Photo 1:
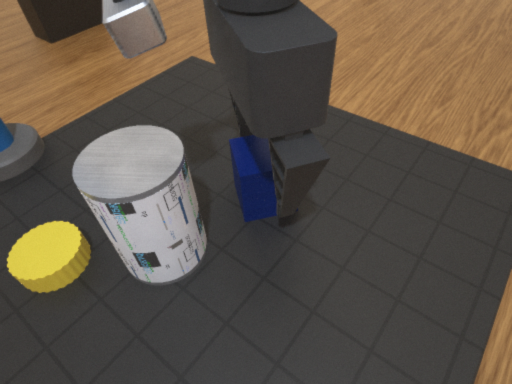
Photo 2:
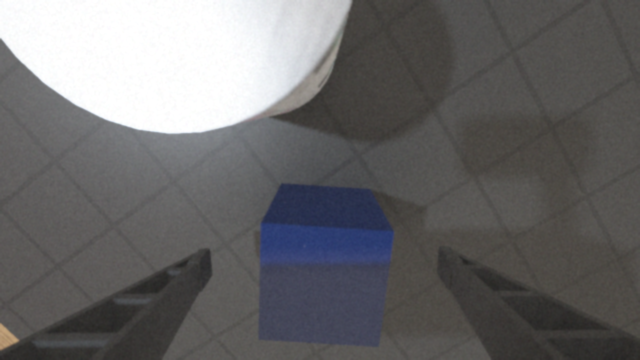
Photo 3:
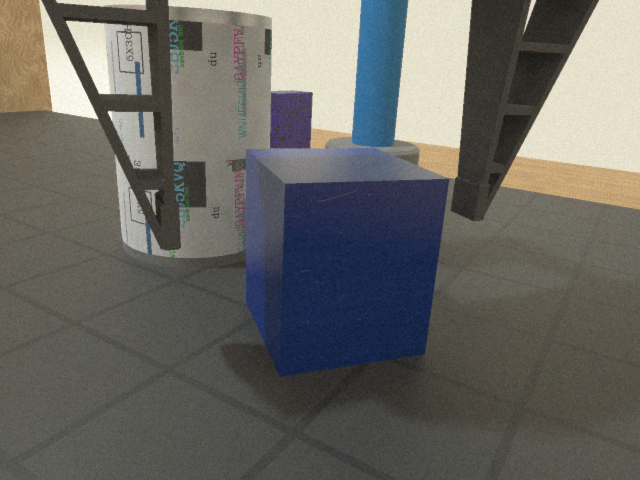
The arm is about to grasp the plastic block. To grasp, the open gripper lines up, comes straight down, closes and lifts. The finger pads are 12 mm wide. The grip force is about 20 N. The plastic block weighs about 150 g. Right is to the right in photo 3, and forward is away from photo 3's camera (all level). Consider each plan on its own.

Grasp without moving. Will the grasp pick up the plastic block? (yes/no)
yes

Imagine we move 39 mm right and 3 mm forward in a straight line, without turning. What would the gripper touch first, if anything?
The plastic block

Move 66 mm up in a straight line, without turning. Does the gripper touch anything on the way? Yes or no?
No

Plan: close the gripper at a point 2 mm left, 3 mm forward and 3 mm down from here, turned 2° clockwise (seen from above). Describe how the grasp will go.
It's held firmly, and lifts cleanly.

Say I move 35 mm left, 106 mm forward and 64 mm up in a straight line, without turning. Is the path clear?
No.

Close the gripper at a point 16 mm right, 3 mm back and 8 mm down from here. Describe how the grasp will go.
It's held firmly, and lifts cleanly.

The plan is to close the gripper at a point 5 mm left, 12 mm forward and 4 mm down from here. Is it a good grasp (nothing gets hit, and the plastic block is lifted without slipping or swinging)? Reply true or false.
true

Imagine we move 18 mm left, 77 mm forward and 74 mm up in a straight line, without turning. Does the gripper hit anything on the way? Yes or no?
Yes

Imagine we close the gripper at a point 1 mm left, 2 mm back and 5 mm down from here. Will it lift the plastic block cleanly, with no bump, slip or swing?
Yes.

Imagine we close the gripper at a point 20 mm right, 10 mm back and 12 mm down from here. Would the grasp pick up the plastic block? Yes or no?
Yes
